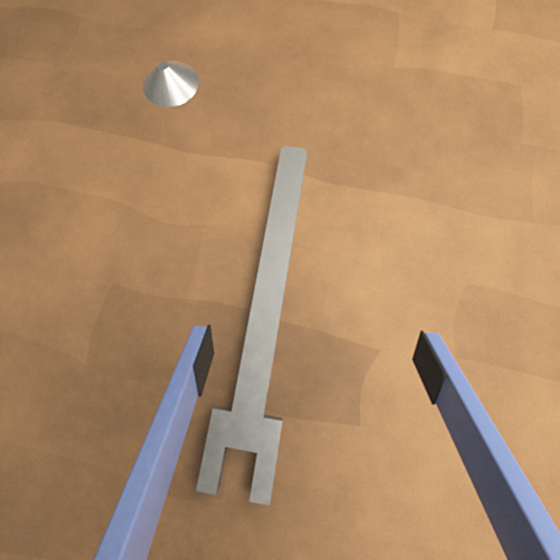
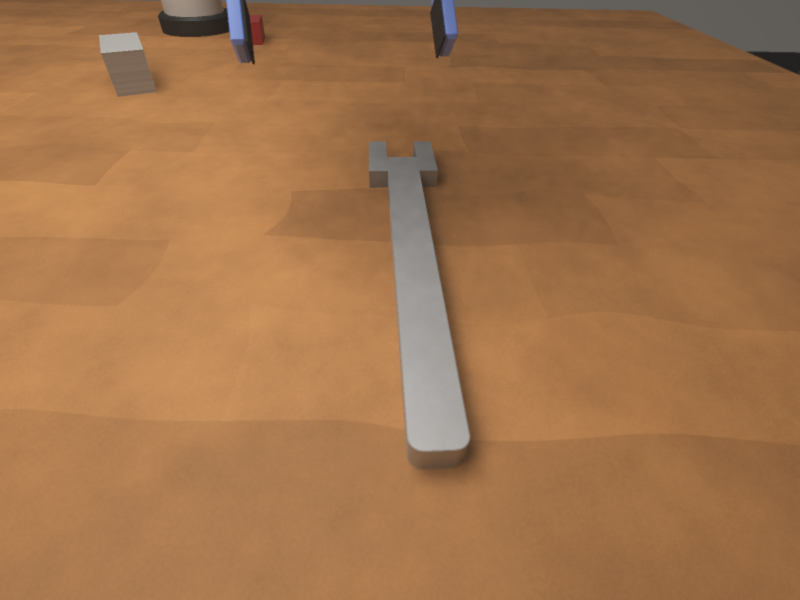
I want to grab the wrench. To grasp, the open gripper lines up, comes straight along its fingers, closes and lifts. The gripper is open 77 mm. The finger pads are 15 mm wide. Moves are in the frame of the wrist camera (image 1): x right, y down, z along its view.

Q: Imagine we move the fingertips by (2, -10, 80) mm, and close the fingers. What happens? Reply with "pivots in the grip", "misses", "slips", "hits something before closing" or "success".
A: success

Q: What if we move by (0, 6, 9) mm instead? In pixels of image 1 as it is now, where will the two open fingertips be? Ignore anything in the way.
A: (217, 349) and (406, 355)

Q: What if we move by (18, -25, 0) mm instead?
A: (258, 273) and (462, 277)

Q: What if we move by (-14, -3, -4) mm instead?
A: (171, 332) and (381, 338)
